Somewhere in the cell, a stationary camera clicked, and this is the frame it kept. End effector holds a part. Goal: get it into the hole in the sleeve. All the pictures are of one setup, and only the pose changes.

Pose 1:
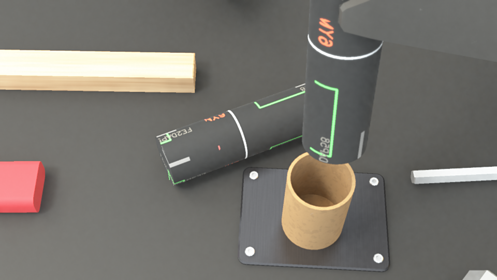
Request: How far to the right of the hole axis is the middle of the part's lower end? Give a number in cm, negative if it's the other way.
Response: 0.18
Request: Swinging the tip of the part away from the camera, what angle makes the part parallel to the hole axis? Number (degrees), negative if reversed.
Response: 12.0
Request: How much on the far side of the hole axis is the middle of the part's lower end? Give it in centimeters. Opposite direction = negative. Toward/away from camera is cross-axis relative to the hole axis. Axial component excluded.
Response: 0.08
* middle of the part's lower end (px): (334, 140)
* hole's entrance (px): (321, 179)
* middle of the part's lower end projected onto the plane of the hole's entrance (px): (325, 178)

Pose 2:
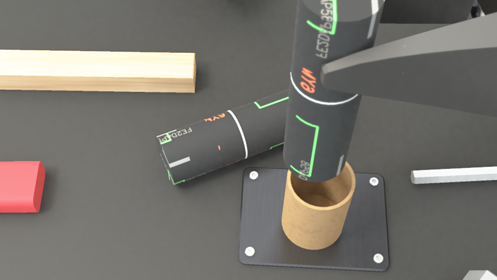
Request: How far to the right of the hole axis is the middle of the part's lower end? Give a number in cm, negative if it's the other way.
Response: -0.45
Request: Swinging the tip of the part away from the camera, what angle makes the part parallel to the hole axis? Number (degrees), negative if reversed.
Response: 1.5
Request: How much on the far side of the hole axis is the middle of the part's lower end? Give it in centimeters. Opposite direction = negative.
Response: -0.22
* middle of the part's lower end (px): (314, 154)
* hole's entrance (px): (321, 179)
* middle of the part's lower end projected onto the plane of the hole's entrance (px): (309, 181)

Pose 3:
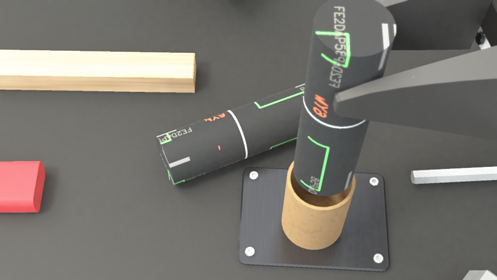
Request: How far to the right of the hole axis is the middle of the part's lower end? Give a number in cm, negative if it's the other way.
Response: 0.00
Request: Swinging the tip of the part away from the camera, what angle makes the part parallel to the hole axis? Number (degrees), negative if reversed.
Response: 0.0
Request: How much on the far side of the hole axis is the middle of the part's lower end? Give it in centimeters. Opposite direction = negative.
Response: 0.00
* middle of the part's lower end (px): (323, 169)
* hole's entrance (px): (321, 179)
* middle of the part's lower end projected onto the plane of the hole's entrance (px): (321, 179)

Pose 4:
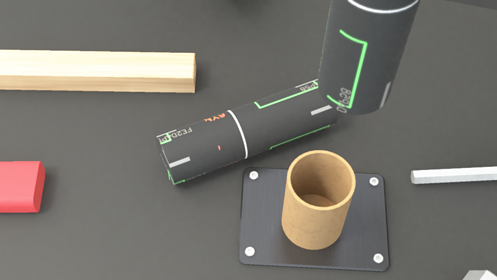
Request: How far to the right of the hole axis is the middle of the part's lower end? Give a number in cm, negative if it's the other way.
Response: 0.39
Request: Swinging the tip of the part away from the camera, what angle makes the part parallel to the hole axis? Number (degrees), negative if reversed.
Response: -0.4
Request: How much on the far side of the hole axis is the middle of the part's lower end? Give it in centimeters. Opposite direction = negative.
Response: 0.18
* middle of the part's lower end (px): (353, 85)
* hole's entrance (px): (321, 179)
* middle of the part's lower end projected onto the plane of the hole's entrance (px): (331, 177)

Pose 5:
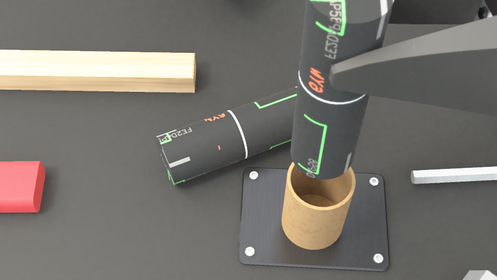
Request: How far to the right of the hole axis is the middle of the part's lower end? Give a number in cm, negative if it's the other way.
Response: -0.19
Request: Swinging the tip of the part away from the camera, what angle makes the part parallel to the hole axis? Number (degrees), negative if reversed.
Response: 0.3
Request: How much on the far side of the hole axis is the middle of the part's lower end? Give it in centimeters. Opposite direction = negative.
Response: -0.05
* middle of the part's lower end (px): (322, 152)
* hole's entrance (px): (321, 179)
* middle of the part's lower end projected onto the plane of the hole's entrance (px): (316, 179)

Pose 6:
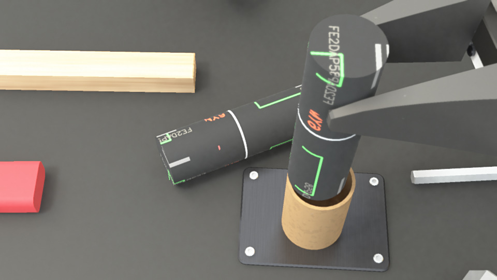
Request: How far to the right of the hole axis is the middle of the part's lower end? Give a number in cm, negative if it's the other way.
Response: -0.22
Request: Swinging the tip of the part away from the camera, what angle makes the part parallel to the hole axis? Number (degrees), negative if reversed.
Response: -2.2
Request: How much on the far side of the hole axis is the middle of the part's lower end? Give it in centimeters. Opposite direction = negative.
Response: 0.18
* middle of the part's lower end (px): (317, 173)
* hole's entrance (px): (321, 179)
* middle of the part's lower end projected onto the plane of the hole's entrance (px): (316, 174)

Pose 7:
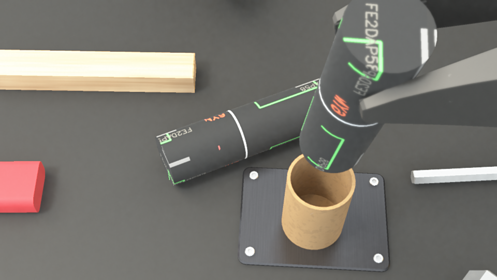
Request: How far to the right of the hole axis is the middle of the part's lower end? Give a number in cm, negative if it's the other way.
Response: 0.09
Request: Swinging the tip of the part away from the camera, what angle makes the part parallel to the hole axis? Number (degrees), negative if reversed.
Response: -12.0
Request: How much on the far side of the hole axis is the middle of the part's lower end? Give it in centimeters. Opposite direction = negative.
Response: -0.19
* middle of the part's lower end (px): (332, 141)
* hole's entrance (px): (321, 179)
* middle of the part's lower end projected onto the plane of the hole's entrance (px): (322, 183)

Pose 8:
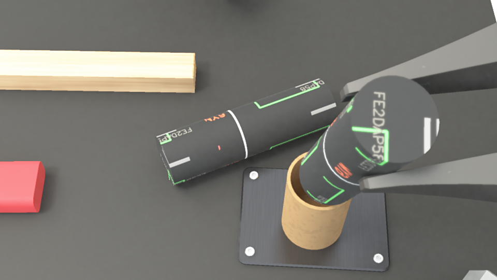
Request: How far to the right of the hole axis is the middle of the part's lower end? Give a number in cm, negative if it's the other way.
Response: 0.30
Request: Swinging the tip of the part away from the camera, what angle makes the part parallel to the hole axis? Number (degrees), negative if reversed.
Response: -17.8
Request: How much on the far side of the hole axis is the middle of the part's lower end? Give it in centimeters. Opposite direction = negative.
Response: -0.47
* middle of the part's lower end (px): (330, 174)
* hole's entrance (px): (321, 179)
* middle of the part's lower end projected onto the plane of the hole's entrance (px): (326, 190)
